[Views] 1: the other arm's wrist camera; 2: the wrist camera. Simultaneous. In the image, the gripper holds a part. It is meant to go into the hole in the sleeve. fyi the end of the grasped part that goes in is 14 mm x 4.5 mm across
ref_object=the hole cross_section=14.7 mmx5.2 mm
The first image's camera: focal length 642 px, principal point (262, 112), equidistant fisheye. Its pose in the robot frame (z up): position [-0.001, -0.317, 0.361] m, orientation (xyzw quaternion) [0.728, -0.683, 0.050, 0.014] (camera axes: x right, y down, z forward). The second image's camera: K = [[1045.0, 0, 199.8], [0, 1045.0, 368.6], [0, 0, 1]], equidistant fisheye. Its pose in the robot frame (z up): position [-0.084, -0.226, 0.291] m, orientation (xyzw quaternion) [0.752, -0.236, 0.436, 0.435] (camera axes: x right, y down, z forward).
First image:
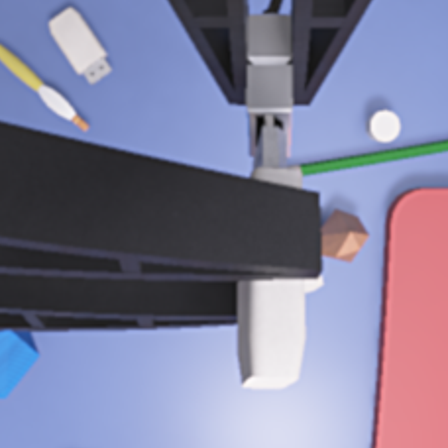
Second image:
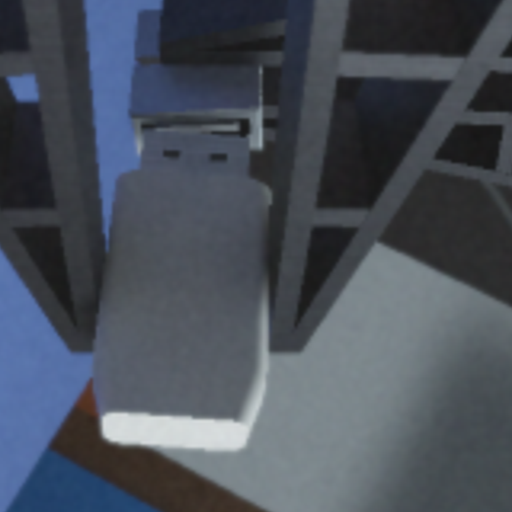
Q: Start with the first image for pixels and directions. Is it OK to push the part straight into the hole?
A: Not yet. Roll the part 9° anticlockwise, as seen from its back end. Then push it straight in.
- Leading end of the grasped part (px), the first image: (269, 144)
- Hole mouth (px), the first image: (269, 136)
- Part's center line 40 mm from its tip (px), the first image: (268, 363)
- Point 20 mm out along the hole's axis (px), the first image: (269, 236)
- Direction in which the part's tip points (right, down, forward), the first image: [0.01, -0.86, 0.51]
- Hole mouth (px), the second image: (196, 133)
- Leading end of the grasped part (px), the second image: (195, 143)
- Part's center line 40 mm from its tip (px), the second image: (176, 407)
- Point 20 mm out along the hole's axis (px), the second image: (193, 251)
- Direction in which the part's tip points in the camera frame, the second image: [0.05, -0.86, 0.51]
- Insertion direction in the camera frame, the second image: [0.02, -0.86, 0.51]
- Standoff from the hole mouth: 1.8 mm
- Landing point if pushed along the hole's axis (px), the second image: (196, 133)
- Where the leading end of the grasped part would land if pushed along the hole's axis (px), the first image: (269, 136)
